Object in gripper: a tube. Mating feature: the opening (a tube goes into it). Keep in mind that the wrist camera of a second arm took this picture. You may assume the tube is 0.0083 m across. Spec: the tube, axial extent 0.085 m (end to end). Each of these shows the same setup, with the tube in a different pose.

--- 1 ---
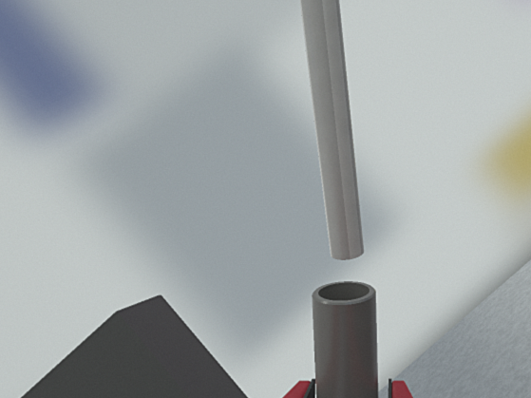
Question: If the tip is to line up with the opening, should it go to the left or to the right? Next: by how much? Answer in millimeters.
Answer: Left, 1.1 mm
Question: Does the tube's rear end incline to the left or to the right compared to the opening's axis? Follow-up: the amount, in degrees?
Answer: Left, 4 degrees
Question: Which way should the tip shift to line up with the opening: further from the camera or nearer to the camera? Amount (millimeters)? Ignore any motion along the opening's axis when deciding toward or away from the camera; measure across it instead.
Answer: Nearer, 4.1 mm
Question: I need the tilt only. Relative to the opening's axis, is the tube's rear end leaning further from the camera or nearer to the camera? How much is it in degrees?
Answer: Nearer, 9 degrees

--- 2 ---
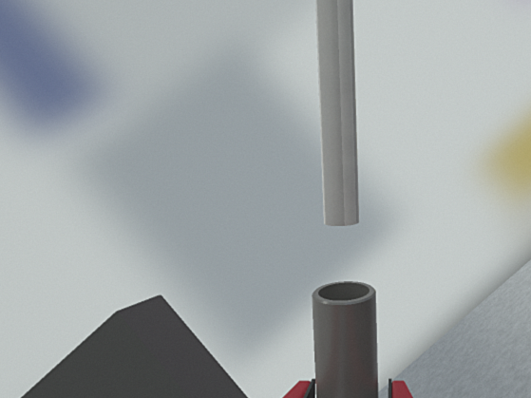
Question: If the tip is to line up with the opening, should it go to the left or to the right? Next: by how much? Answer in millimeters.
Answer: 0.0 mm
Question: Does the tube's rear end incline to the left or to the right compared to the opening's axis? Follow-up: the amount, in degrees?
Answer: 0 degrees
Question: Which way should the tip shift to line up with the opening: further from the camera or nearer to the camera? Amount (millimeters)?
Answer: 0.0 mm
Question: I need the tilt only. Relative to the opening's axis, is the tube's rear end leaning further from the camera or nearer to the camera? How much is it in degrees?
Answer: 0 degrees

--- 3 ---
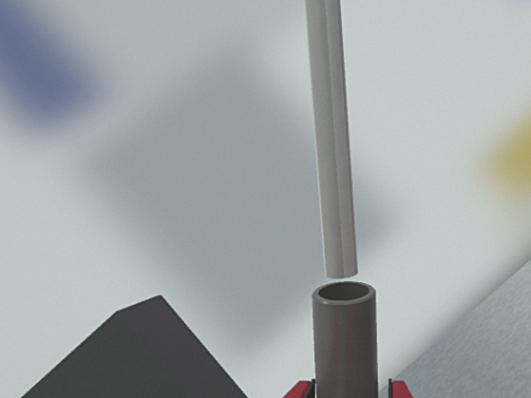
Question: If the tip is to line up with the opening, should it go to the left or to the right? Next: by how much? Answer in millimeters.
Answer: Right, 0.4 mm
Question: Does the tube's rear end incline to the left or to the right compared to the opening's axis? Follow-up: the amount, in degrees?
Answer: Left, 2 degrees
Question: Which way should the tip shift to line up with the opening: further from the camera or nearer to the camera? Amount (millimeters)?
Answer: Nearer, 6.0 mm
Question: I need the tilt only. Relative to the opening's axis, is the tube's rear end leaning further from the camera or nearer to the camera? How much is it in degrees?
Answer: 0 degrees

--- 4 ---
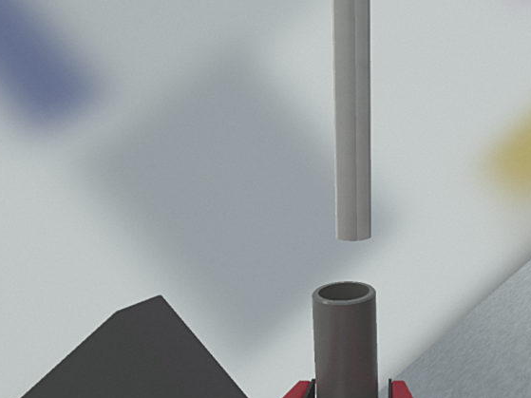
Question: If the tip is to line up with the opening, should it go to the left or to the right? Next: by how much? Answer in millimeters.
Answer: Left, 2.7 mm
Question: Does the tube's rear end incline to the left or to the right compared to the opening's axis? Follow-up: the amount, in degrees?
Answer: Right, 1 degree
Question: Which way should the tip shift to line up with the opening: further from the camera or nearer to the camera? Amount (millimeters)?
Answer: Further, 1.1 mm
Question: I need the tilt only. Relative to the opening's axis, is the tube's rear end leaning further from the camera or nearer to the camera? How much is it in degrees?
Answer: Nearer, 1 degree

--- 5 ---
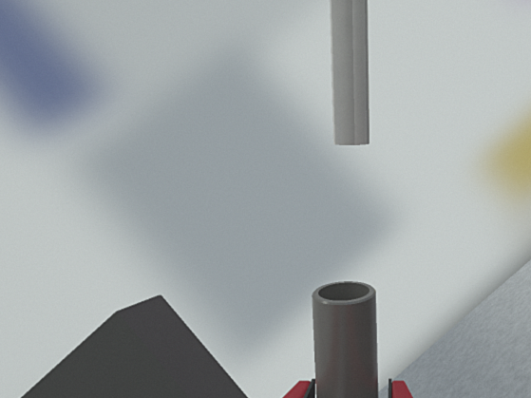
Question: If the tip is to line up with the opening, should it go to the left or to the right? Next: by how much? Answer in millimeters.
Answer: Left, 2.8 mm
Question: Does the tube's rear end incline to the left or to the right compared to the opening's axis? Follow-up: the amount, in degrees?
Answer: Right, 1 degree
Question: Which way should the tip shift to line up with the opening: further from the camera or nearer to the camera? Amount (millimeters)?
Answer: Further, 0.6 mm
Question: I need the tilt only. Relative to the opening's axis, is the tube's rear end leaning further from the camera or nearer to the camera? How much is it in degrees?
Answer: Nearer, 3 degrees

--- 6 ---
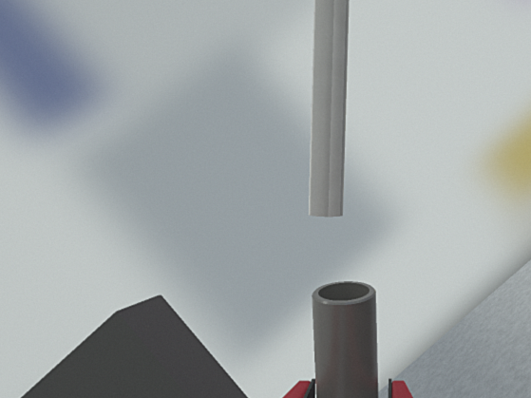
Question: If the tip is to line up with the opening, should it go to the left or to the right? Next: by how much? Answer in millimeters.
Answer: Right, 3.7 mm
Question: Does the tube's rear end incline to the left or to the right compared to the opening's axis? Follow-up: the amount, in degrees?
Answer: Right, 4 degrees
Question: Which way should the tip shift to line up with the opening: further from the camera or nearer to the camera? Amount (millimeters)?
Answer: Nearer, 4.4 mm
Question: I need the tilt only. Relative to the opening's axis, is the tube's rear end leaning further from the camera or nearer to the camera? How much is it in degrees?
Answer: Further, 5 degrees

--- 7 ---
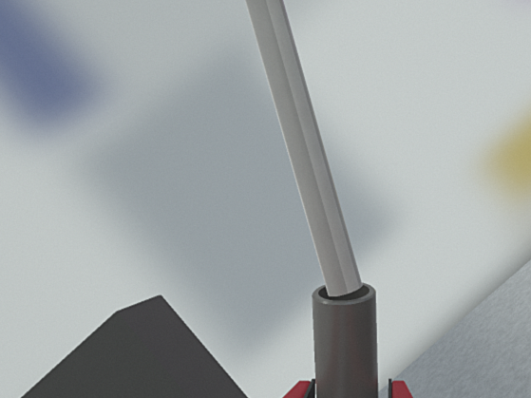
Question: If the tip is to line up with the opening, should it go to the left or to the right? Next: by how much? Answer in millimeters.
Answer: Left, 0.3 mm
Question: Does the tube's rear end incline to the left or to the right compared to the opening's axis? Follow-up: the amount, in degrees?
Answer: Left, 13 degrees
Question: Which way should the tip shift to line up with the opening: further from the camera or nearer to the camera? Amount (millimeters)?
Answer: Further, 2.3 mm
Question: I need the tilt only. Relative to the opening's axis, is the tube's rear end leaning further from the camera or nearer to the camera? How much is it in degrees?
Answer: Further, 6 degrees

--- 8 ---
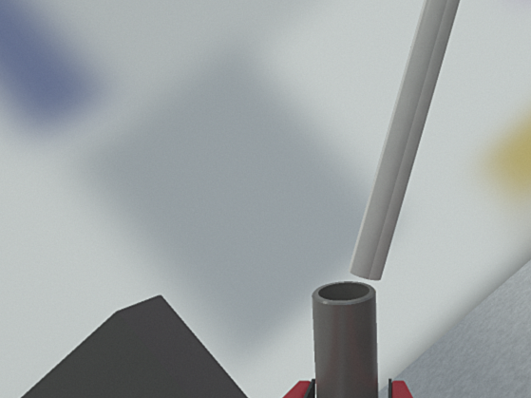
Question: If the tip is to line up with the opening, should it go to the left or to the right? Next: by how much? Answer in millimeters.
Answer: Left, 5.1 mm
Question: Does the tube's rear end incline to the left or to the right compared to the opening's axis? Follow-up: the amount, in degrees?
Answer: Right, 17 degrees
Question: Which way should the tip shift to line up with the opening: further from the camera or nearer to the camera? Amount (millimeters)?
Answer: Nearer, 1.6 mm
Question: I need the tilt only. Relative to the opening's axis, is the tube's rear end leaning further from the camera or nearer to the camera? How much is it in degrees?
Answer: Further, 4 degrees
